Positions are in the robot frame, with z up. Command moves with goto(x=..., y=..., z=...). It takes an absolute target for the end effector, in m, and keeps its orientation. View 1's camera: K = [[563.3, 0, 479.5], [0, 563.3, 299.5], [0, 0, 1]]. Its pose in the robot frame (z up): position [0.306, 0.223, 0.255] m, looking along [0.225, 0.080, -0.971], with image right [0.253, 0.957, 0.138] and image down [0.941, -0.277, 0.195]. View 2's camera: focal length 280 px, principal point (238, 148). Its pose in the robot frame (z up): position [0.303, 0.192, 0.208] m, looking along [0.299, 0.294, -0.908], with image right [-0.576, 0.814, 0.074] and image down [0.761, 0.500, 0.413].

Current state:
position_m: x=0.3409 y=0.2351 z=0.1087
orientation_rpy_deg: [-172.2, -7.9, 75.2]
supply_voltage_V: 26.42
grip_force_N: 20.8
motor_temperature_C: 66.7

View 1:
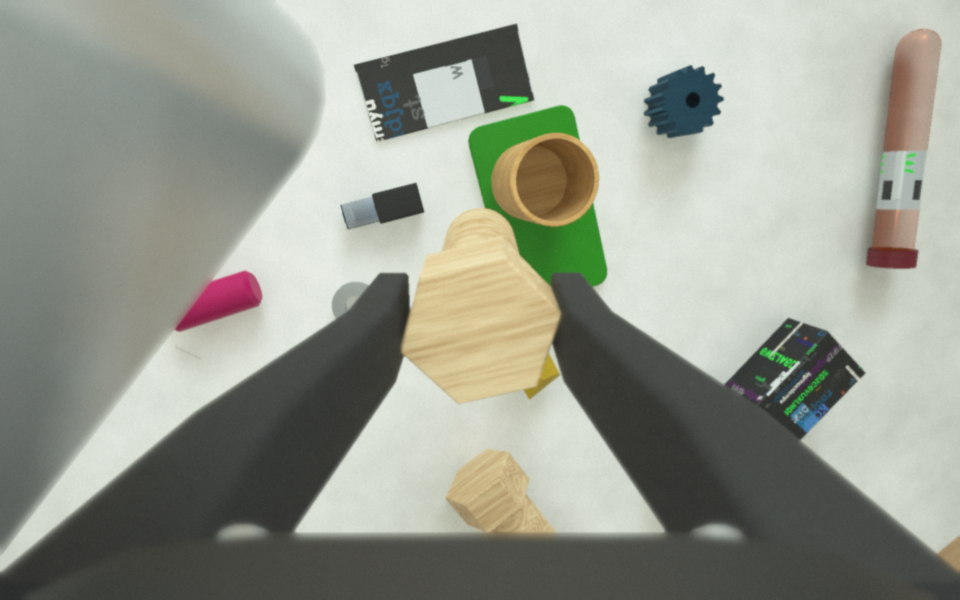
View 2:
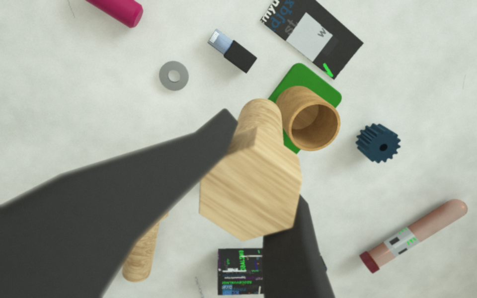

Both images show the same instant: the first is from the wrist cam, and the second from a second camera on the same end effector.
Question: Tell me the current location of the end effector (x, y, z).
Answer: x=0.3409 y=0.2351 z=0.1087

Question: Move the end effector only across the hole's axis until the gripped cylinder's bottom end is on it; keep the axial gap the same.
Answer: goto(x=0.3260, y=0.2706, z=0.1087)
